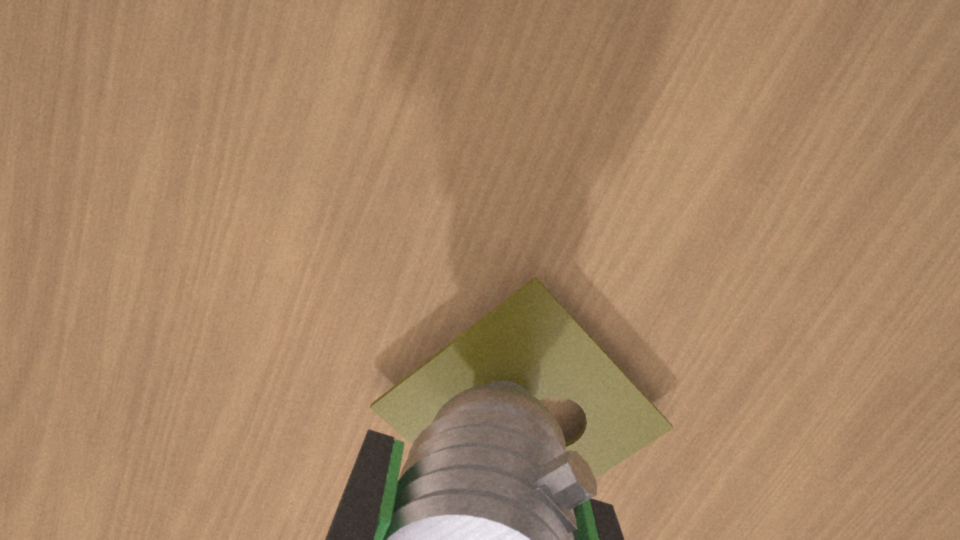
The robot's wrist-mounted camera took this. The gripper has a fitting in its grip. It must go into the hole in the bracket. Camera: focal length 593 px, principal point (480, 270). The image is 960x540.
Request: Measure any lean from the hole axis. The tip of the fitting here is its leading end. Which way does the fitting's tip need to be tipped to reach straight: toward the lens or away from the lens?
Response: Toward the lens, by 5°.
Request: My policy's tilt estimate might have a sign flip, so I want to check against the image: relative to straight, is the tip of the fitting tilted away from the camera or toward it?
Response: The tip is tilted away from the camera.
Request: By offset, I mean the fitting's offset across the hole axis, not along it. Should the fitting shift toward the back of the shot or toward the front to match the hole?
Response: Toward the back
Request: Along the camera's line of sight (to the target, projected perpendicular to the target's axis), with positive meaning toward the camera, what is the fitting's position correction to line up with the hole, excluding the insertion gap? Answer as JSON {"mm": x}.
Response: {"mm": -8.0}
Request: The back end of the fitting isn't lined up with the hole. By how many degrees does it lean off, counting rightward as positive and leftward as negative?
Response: -8°
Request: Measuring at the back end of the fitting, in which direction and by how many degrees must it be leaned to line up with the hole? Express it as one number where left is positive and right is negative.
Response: -8°
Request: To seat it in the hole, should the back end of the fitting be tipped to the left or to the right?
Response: right
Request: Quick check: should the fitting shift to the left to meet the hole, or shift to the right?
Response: It should shift to the right.
